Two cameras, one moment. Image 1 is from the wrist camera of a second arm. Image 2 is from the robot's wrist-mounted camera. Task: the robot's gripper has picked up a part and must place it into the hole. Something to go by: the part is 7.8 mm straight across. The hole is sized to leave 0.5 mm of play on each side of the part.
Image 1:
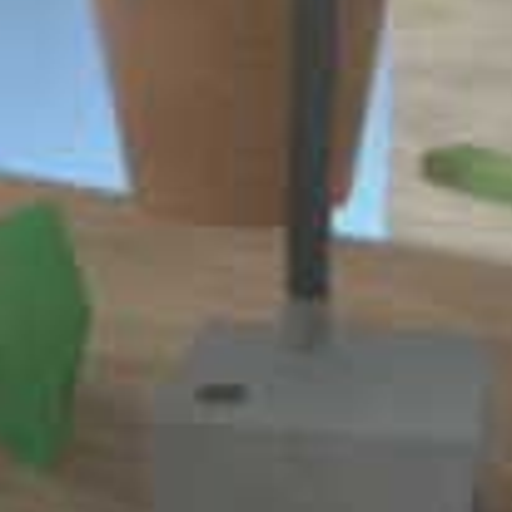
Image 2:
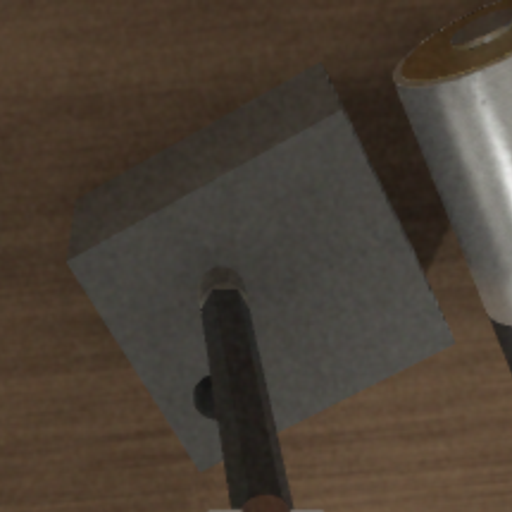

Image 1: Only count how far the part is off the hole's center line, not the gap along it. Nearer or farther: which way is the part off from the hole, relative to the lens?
Farther
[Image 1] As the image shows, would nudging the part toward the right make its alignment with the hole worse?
Yes
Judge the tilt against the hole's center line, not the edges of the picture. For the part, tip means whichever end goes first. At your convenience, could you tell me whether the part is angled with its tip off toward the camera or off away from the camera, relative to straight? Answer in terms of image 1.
Away
